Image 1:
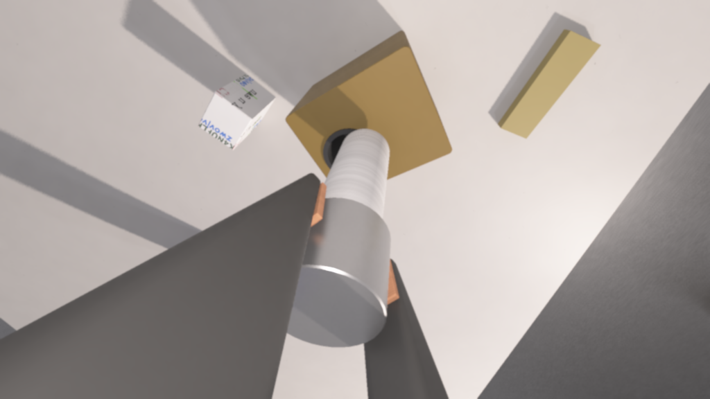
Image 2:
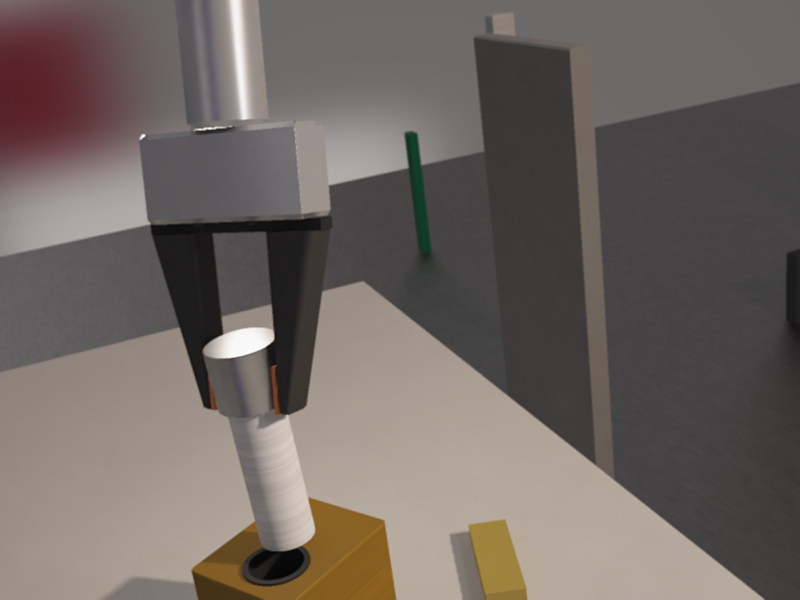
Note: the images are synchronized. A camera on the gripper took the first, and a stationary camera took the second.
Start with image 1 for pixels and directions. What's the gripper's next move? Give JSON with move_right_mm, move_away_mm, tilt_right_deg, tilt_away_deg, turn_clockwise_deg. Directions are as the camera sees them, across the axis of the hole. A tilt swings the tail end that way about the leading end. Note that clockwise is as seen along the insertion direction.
{"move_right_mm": -9.2, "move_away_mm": 9.3, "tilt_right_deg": 3, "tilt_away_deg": 2, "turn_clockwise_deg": 0}
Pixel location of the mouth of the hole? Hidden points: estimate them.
(350, 155)
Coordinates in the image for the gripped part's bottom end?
(365, 152)
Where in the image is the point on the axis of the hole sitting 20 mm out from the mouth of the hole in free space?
(346, 170)
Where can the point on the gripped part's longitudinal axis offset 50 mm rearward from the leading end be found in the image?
(353, 194)
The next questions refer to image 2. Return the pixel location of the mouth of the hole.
(276, 562)
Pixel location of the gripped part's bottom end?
(287, 534)
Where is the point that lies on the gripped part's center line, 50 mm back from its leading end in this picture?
(267, 454)
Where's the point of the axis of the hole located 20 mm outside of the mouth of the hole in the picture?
(269, 531)
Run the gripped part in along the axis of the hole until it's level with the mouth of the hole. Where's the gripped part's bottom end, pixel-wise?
(290, 549)
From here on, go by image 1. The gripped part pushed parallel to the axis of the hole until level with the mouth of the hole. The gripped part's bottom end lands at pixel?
(366, 145)
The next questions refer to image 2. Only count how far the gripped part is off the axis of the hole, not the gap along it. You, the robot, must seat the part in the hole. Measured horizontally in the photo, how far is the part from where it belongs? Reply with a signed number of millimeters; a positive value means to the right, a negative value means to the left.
+9.0 mm
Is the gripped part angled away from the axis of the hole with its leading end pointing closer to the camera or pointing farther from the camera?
Closer
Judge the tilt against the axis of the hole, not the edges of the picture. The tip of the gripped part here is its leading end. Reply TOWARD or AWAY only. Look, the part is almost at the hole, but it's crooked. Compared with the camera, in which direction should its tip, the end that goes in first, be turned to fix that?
AWAY
